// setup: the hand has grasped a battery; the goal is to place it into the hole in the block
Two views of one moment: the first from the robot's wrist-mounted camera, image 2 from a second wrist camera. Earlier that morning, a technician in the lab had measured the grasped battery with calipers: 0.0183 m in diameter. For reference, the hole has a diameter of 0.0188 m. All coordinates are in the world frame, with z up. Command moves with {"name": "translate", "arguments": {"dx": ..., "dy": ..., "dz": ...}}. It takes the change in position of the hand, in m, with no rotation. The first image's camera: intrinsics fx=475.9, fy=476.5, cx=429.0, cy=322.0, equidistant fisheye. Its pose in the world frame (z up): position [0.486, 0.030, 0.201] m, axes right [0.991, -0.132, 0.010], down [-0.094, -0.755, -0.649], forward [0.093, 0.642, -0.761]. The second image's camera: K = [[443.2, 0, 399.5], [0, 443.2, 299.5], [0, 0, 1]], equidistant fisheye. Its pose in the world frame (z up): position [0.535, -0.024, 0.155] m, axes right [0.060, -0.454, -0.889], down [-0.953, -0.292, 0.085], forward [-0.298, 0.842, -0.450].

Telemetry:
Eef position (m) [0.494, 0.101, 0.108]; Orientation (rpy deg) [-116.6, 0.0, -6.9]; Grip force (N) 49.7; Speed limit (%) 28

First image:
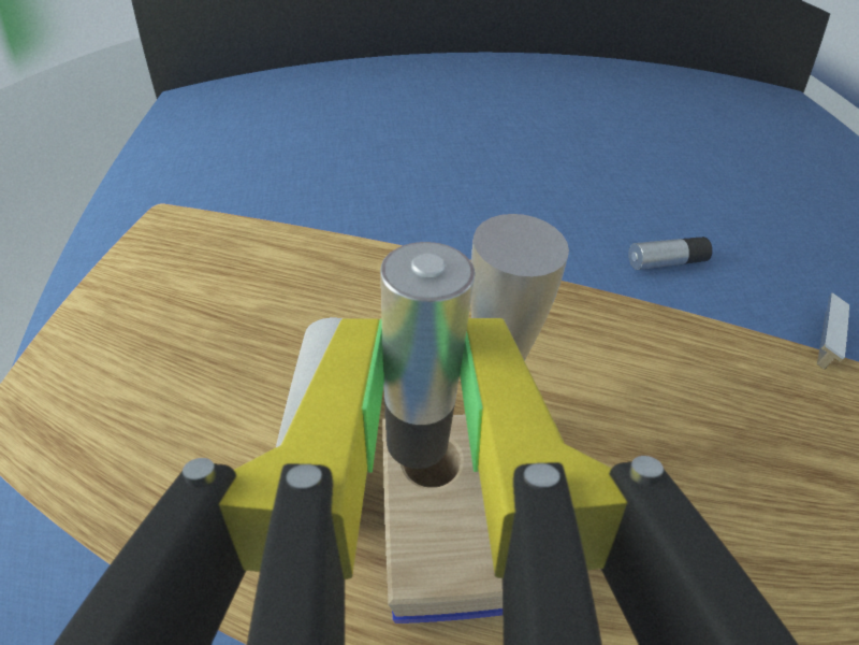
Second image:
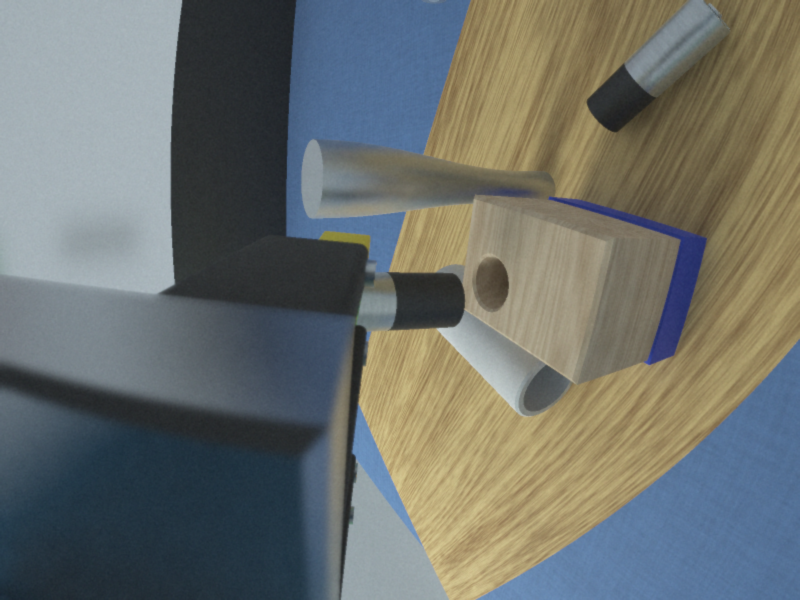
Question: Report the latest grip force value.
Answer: 49.7 N
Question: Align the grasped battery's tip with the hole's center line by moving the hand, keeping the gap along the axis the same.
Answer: {"name": "translate", "arguments": {"dx": 0.005, "dy": 0.001, "dz": 0.000}}
